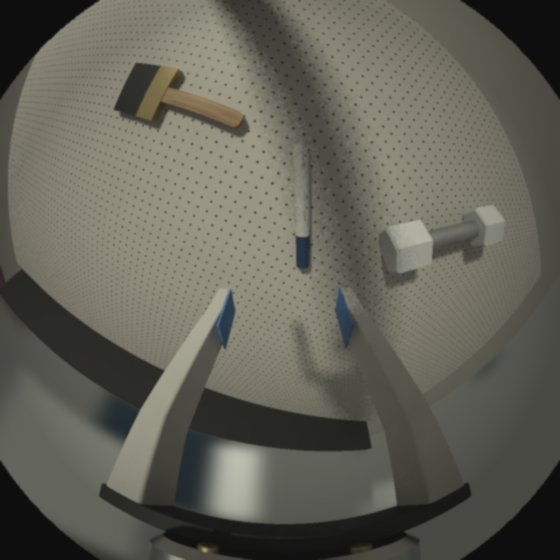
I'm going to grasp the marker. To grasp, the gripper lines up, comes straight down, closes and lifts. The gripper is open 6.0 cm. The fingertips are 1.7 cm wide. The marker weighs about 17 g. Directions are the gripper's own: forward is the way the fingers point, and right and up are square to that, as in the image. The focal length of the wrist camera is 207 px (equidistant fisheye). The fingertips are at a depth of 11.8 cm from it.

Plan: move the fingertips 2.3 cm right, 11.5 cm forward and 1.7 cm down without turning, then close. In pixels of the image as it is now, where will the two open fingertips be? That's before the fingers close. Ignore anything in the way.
[278, 247] and [332, 246]

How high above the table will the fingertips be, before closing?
2.0 cm

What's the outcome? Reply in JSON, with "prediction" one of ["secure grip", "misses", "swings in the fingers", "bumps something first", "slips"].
{"prediction": "misses"}

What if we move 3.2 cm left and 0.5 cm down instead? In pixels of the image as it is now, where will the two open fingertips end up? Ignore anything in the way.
[187, 305] and [282, 306]

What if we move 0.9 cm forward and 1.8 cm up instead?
[232, 265] and [337, 264]

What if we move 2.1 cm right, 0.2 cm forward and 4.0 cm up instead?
[265, 231] and [382, 233]

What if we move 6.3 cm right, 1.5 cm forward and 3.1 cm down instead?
[330, 320] and [400, 316]
